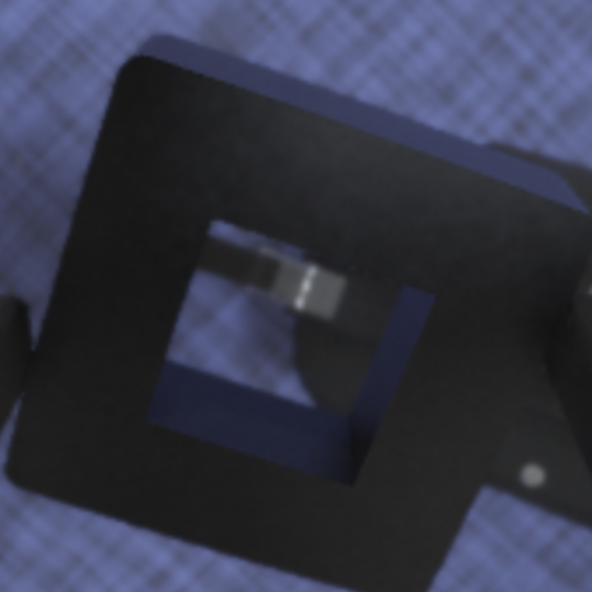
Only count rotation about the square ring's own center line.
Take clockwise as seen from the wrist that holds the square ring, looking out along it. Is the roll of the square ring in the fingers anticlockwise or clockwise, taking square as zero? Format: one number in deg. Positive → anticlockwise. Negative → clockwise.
-19.9
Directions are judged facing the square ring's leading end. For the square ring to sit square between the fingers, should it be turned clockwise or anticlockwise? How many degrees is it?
19.9° clockwise
